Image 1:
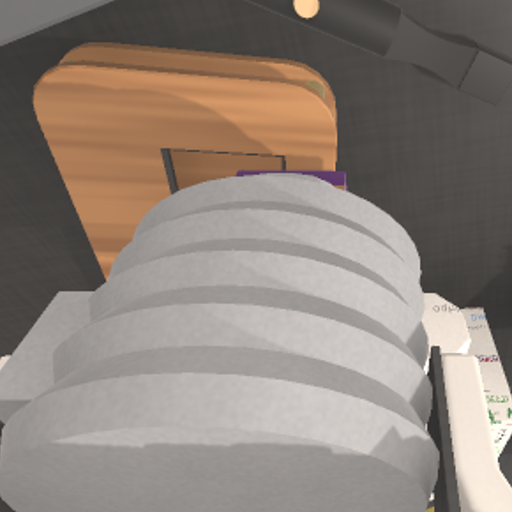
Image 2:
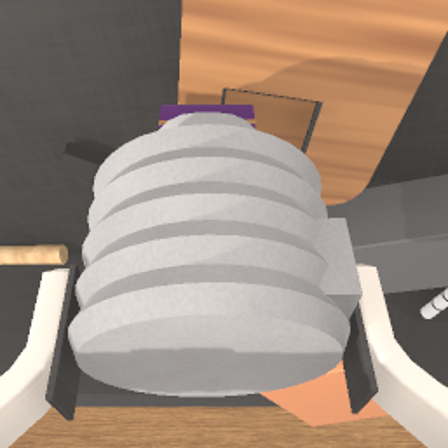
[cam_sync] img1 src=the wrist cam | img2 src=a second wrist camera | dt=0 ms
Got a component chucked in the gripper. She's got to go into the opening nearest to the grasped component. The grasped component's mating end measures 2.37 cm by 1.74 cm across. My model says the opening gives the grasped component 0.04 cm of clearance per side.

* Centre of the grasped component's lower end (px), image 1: (297, 201)
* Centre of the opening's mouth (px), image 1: (229, 190)
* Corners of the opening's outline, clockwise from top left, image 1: (165, 152), (281, 159), (283, 222), (181, 218)
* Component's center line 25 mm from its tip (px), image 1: (279, 273)
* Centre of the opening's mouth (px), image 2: (265, 127)
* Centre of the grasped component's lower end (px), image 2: (207, 130)
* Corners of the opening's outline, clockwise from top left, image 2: (226, 91), (318, 104), (300, 159), (218, 148)
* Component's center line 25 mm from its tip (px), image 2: (208, 198)
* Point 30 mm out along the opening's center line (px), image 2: (265, 204)
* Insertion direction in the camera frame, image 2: [0.06, -0.82, 0.57]
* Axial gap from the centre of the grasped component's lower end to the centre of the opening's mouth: 4 mm
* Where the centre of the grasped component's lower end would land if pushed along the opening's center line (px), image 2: (208, 121)
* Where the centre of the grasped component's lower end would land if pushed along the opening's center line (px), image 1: (297, 191)

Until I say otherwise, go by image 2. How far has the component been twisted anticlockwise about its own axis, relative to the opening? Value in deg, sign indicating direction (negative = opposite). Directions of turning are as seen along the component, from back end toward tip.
6

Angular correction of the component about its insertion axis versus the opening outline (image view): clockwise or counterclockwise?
clockwise

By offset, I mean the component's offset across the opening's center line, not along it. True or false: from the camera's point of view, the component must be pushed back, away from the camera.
True

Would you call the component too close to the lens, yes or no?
Yes

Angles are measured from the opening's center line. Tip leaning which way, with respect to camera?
Toward the camera.

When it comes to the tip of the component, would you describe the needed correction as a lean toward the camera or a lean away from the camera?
Away

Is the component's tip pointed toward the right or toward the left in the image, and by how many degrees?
Toward the left, 5°

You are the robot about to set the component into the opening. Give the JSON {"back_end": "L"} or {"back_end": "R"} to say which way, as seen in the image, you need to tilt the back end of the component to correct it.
{"back_end": "L"}

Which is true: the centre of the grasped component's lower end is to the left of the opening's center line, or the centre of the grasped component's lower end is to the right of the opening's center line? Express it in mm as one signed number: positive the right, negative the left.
-16

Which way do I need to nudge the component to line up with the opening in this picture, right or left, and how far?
Right, 16 mm
